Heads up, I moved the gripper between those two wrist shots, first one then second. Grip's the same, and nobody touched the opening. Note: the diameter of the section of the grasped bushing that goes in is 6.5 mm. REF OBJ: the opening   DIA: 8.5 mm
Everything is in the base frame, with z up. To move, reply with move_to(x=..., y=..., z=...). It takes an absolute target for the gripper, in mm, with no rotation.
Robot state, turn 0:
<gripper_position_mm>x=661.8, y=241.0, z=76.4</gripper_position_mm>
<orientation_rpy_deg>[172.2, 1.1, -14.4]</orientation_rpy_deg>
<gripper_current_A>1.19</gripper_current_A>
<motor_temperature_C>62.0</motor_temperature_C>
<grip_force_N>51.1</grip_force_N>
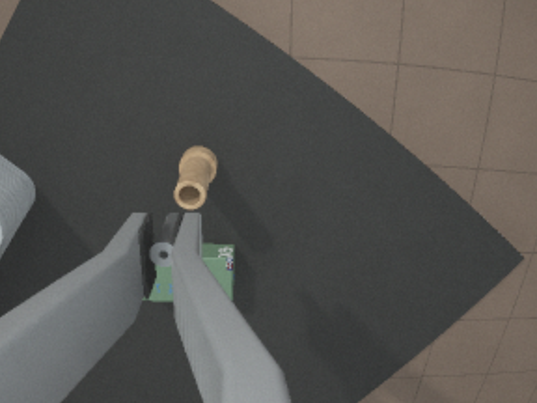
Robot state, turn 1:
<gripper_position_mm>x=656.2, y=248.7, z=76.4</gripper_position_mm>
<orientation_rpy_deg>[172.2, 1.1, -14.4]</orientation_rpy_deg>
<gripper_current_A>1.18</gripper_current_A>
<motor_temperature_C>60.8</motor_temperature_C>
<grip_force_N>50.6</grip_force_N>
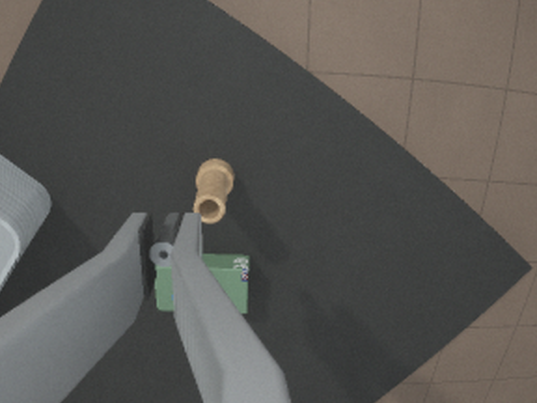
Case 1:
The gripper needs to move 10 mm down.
move_to(x=656.2, y=248.7, z=66.4)
